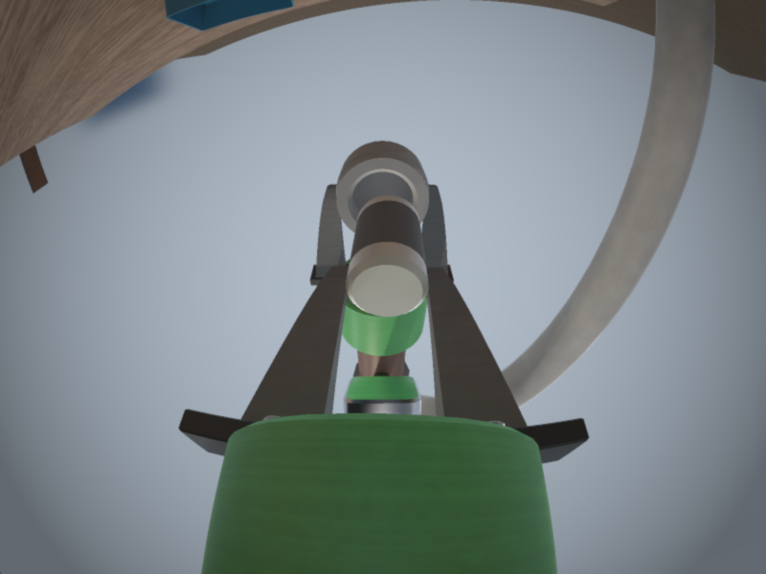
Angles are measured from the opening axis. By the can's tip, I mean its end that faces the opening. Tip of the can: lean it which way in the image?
Left
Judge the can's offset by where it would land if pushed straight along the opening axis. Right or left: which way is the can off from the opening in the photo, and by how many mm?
Right, 2 mm
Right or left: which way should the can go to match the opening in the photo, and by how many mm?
Left, 2 mm
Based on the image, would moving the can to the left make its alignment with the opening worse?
No
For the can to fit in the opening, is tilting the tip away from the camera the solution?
Yes
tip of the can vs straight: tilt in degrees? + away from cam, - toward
-2°
